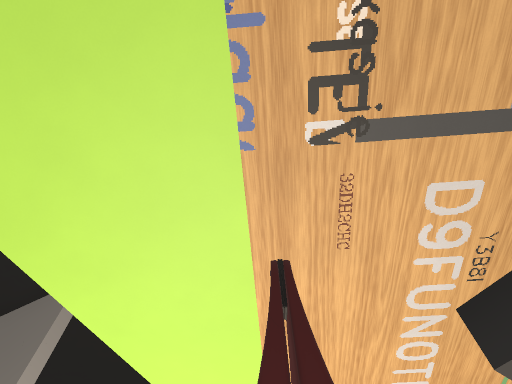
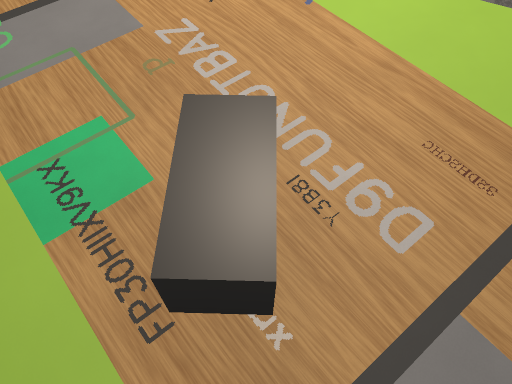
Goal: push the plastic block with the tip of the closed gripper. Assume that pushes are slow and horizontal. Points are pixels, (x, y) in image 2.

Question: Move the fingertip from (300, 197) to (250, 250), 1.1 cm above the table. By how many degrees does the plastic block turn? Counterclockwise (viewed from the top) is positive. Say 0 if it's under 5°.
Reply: -20
